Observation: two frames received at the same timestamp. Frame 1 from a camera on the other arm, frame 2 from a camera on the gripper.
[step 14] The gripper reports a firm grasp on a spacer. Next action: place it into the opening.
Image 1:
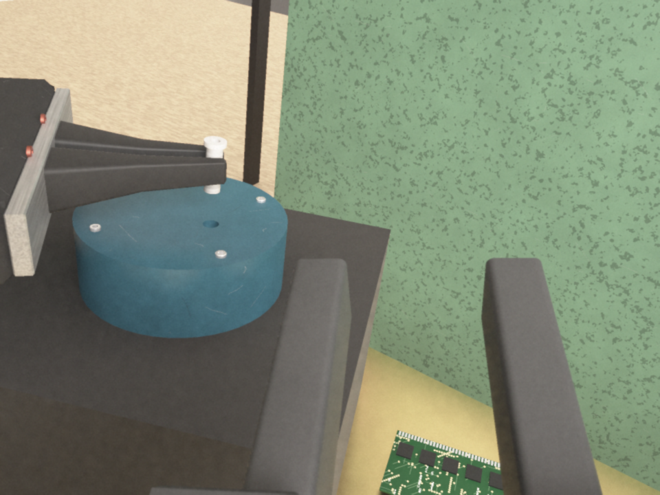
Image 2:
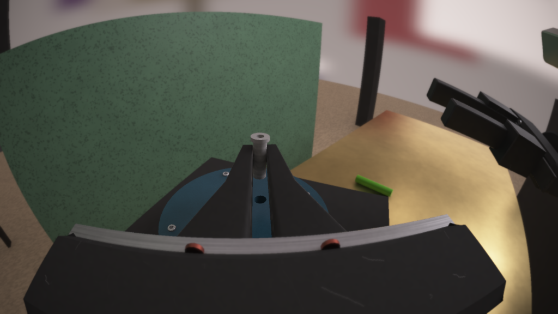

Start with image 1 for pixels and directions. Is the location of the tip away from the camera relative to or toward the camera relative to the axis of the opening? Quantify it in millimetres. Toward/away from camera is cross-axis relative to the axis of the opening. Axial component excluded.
0.0 mm
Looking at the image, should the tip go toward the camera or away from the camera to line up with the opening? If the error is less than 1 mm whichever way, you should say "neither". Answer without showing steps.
neither
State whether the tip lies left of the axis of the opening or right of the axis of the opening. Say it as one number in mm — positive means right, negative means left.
0.1
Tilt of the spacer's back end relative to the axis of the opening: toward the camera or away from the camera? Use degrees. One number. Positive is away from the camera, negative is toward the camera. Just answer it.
-2
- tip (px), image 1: [211, 190]
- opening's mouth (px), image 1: [210, 223]
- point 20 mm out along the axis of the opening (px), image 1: [211, 182]
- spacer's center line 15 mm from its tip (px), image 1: [214, 158]
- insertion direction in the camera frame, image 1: [-0.12, 0.86, 0.49]
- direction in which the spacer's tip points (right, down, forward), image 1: [-0.17, 0.84, 0.51]
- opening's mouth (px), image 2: [260, 199]
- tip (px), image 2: [259, 175]
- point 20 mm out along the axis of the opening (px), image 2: [259, 170]
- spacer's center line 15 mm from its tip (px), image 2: [259, 150]
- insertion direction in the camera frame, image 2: [-0.03, 0.87, 0.49]
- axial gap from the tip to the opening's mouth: 16.4 mm
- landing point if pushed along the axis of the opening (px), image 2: [260, 199]
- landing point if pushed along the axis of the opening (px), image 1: [211, 223]
